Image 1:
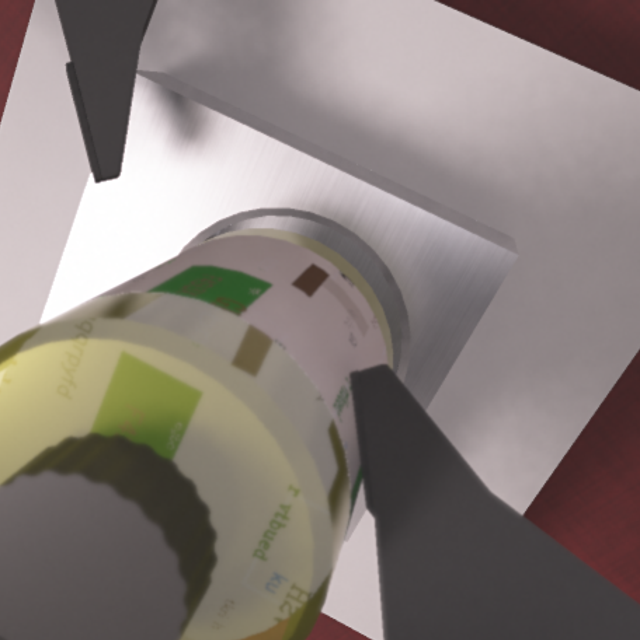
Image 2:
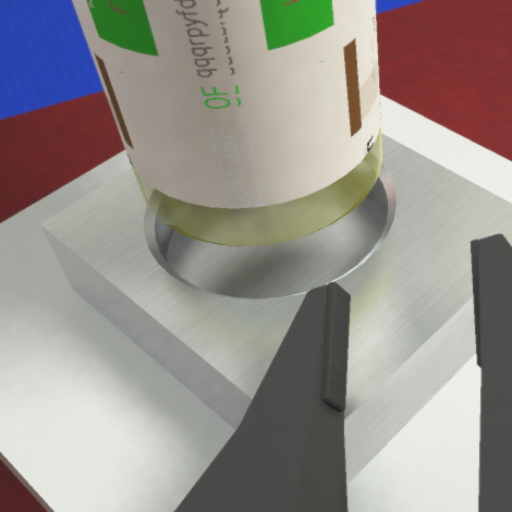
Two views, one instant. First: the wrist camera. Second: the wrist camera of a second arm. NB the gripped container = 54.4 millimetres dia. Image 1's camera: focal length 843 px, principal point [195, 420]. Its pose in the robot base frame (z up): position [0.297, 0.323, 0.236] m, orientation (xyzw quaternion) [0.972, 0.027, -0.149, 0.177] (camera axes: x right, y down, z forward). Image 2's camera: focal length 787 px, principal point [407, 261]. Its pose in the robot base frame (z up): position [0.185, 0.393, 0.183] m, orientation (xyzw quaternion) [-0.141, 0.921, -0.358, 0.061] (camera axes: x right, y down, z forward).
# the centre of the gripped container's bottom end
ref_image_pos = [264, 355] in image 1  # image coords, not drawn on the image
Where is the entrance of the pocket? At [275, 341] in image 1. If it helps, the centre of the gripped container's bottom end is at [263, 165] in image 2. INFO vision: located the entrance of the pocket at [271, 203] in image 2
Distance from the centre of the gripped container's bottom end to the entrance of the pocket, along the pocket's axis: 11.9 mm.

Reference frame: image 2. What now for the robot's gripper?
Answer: It's lined up and straight, so guide it straight in.
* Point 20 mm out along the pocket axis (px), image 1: [254, 366]
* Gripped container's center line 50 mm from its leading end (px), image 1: [194, 438]
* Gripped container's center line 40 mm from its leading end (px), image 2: [231, 4]
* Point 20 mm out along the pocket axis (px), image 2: [258, 137]
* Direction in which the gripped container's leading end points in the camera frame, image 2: [0.01, 0.67, 0.74]
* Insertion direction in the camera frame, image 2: [0.01, 0.68, 0.74]
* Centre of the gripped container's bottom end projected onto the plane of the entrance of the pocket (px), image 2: [270, 203]
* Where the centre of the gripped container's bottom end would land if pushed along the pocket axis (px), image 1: [275, 341]
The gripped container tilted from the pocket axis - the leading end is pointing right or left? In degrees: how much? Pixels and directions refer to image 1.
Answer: 0 deg
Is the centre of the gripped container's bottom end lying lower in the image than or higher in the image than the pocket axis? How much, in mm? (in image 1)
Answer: 0 mm
